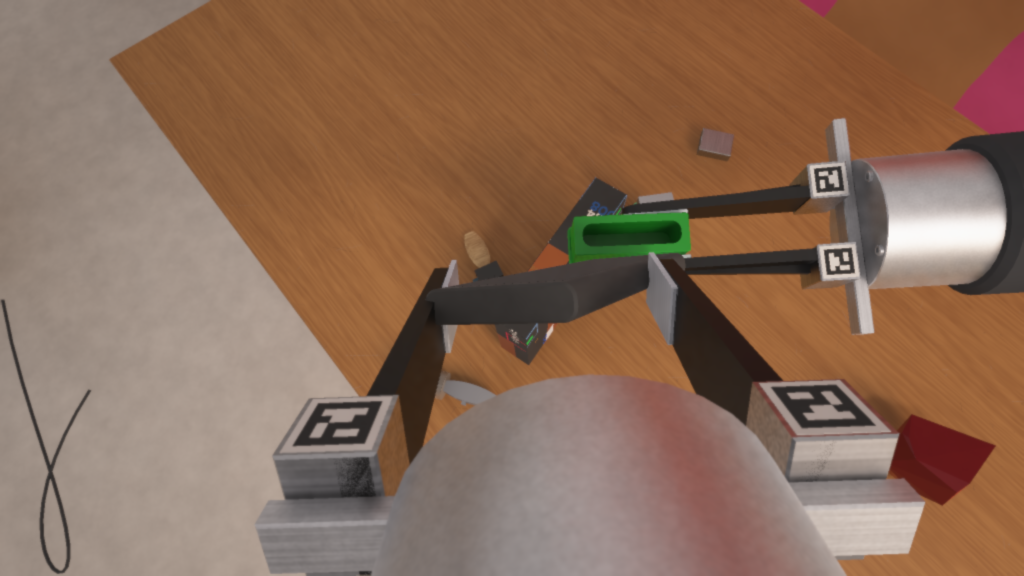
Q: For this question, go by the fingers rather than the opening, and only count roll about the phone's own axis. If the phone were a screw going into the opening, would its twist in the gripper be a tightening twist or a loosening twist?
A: It would be a loosening twist of 3.8 degrees.
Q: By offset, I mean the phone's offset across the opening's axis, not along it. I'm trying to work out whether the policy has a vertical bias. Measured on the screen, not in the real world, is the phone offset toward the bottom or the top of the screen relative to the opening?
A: Bottom
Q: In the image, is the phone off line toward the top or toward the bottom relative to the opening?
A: Toward the bottom
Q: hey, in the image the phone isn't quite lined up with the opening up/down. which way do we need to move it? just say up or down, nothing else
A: up
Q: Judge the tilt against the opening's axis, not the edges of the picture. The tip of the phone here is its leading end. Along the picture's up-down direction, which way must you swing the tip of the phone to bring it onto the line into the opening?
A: Downward
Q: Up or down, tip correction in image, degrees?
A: Down 14.3°
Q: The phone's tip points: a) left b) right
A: b
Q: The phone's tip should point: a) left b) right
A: a
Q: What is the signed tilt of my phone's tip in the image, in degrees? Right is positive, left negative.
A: 27.3°
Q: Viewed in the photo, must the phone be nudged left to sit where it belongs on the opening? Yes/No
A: No
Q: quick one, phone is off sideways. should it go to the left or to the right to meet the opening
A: to the right
